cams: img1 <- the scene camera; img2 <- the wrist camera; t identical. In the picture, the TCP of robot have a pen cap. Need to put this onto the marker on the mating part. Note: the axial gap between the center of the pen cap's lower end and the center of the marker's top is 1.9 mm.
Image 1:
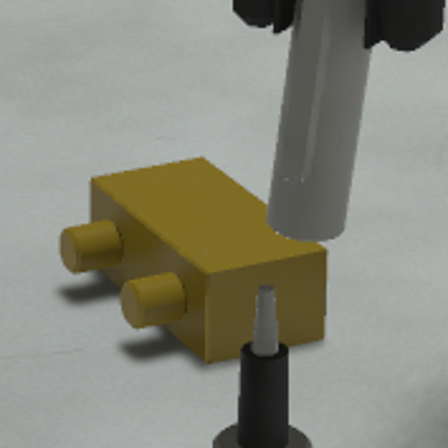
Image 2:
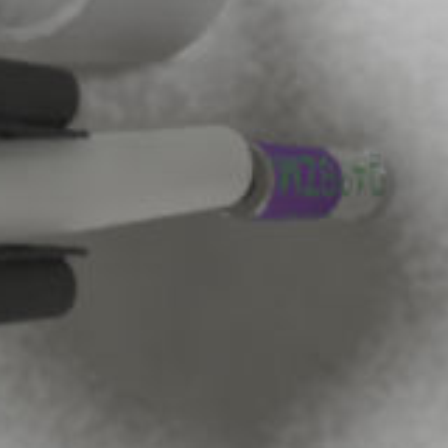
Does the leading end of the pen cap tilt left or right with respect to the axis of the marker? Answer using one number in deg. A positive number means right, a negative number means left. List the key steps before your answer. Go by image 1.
Leading end at (305,225)
20 mm back along its center line: (328,65)
If it were straight, that would be at (310,61)
The difference has a component of 17.7 px right
At about 8.92 px/mm, that's 17.7 / 8.92 = 2.0 mm
Its rear end leans asin(2.0 / 20) = 6° that way, so its leading end points left
=> -6

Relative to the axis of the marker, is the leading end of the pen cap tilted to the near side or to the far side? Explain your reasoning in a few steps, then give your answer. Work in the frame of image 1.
Leading end at (305,225)
20 mm back along its center line: (328,65)
If it were straight, that would be at (310,61)
The difference has a component of 2.8 px to the near side
At about 3.12 px/mm, that's 2.8 / 3.12 = 0.9 mm
Its rear end leans asin(0.9 / 20) = 3° that way, so its leading end points to the far side
=> Far side

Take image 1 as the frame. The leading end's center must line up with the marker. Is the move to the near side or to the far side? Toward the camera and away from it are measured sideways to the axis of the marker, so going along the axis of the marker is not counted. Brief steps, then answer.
Image 1: leading end at (305,225), marker at (266,287)
Image 2: leading end at (221,165), marker at (144,177)
Let g be the gap along the axis, d the offset away from image 1's camera, and s the offset to the right in image 1
s ≈ 4.2 mm
In image 1 it looks 7.3 mm out along the axis: 0.91 g + 0.42 d = 7.3
In image 2 it looks -8.7 mm out along the axis: 0.69 g - 0.66 d - 0.3 s = -8.7
Solving: g = 1.9 mm, d = 13.3 mm
=> Near side

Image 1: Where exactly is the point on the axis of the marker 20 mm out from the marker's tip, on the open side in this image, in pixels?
(271,119)

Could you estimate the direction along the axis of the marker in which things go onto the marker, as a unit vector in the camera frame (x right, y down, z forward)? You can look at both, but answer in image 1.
[0.00, 0.90, 0.43]

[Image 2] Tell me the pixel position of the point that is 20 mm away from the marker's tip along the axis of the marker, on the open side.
(18,172)

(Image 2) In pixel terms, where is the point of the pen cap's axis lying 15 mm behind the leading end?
(129,176)

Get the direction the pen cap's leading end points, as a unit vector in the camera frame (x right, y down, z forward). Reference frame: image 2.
[0.64, -0.10, 0.77]

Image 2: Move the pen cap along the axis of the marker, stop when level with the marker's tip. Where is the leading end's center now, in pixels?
(232,166)

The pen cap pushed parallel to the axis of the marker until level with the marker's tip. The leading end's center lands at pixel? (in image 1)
(304,240)

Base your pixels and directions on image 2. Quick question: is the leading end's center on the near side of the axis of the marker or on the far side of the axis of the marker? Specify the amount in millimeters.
13.8 mm to the near side

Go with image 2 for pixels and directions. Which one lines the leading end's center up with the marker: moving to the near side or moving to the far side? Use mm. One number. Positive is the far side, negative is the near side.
13.8
